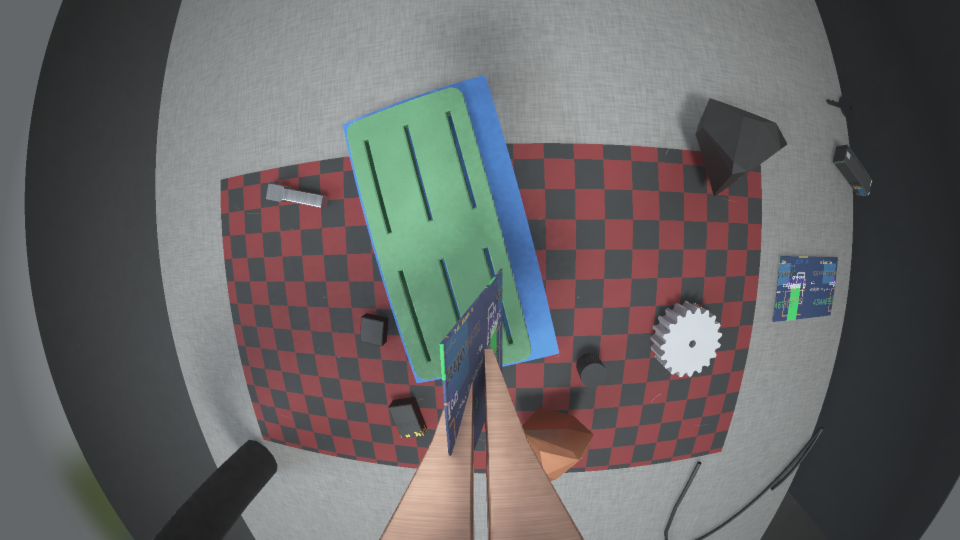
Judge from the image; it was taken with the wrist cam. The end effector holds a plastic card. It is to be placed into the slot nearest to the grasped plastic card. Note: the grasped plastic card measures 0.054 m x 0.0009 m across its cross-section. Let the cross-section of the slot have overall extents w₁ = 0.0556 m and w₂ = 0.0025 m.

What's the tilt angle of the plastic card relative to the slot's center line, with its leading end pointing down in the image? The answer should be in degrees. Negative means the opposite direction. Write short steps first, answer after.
Leading end at (501, 323)
50 mm back along its center line: (478, 372)
If it were straight, that would be at (497, 366)
The difference has a component of 7.3 px down in the image
At about 2.55 px/mm, that's 7.3 / 2.55 = 2.9 mm
Its back end leans asin(2.9 / 50) = 3° that way, so its leading end points up in the image
Answer: -3

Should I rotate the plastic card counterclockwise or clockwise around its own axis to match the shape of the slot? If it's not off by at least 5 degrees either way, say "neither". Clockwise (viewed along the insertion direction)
Counterclockwise

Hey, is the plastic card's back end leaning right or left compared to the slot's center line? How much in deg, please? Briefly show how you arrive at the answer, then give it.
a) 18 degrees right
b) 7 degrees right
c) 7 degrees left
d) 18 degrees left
Leading end at (501, 323)
50 mm back along its center line: (478, 372)
If it were straight, that would be at (497, 366)
The difference has a component of 18.6 px left
At about 2.86 px/mm, that's 18.6 / 2.86 = 6.5 mm
Its back end leans asin(6.5 / 50) = 7° that way, so its leading end points right
Answer: c

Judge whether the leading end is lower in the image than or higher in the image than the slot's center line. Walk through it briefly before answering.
Leading end at (501, 323), slot at (498, 297)
Gap along the axis ≈ 22.7 mm
Pushed straight in, it lands at (503, 310)
Its miss has a component of 12.9 px down in the image
Scale that way ≈ 1.78 px/mm
Offset = 12.9 / 1.78 = 7.2 mm
Answer: Lower

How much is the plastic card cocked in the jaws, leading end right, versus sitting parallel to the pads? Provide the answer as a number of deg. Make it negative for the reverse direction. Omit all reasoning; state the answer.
13
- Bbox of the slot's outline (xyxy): [483, 247, 513, 344]
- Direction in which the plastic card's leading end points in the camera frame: [0.22, -0.21, 0.95]
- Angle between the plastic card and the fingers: 29 degrees
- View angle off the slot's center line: 14 degrees
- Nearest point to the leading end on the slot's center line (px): (496, 308)
